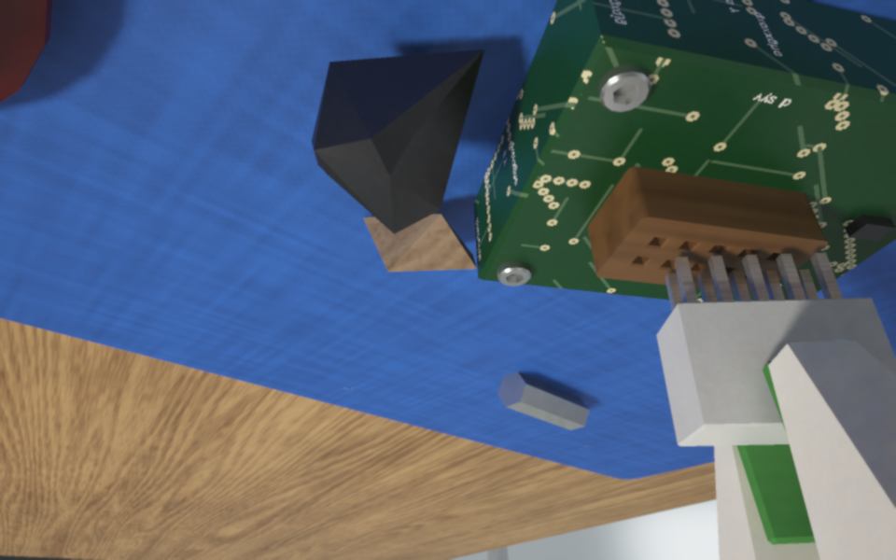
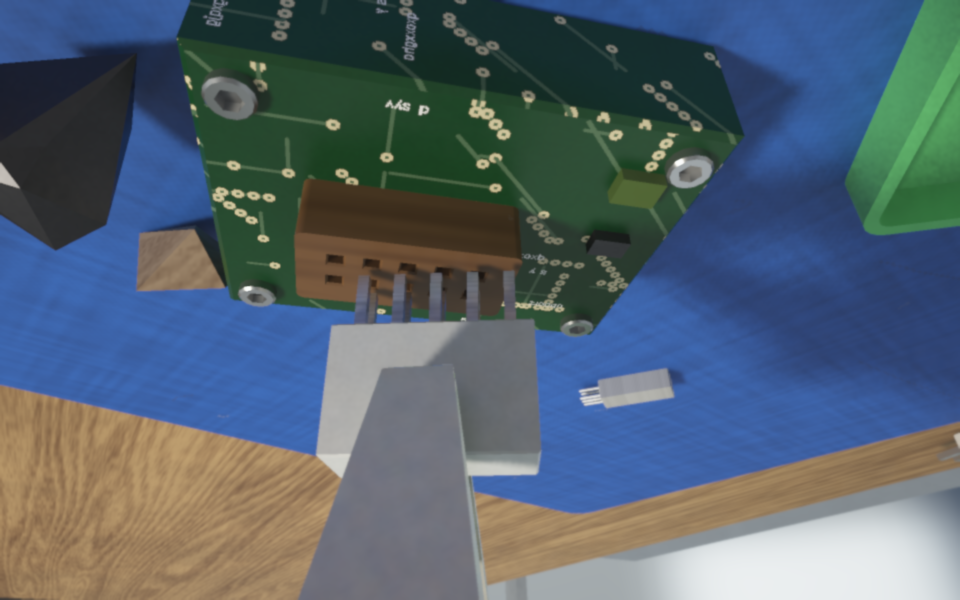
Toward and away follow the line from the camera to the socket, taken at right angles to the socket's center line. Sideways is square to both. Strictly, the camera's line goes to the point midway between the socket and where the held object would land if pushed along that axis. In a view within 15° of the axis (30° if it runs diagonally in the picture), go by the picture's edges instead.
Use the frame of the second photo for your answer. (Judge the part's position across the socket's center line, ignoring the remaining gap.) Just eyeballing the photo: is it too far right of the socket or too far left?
It's too far right.

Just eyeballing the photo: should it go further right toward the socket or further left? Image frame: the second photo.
It should go further left.

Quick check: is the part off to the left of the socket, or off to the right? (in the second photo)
It's off to the right.

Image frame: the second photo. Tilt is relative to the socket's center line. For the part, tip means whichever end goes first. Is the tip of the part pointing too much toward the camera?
Yes

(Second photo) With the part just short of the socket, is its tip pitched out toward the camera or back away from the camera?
Out toward the camera

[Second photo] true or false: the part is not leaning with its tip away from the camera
true

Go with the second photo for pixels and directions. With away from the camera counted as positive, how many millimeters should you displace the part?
1 mm

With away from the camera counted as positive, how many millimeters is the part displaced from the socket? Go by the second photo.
-1 mm

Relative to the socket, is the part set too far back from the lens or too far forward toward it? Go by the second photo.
Too far forward toward the lens, 1 mm.

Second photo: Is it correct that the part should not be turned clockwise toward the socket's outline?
No

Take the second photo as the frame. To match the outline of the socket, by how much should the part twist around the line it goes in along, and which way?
Clockwise, 16°.

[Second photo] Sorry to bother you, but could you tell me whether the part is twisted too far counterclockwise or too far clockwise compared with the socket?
Counterclockwise
